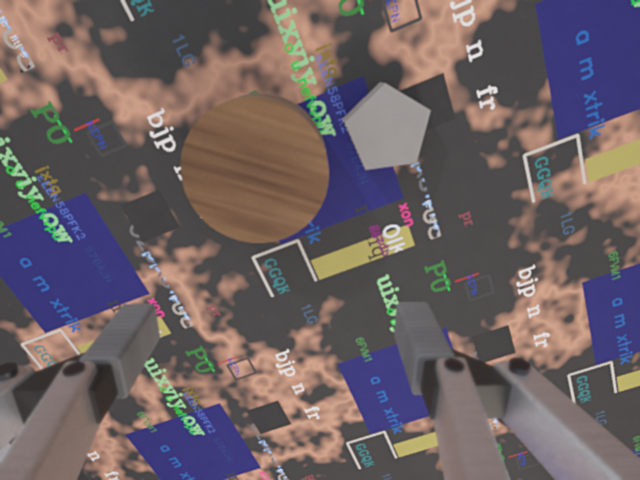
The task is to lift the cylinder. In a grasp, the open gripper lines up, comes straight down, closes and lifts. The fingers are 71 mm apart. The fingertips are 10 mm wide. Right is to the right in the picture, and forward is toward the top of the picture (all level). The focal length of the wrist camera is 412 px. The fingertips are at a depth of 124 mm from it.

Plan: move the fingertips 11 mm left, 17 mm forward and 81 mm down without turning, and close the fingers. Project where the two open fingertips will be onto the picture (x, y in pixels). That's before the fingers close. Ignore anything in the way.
(188, 191) and (340, 191)

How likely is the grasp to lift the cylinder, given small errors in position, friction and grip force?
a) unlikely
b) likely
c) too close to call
b

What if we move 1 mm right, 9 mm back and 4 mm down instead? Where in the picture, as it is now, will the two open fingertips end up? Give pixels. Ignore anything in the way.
(169, 337) and (391, 336)

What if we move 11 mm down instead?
(169, 302) and (388, 301)
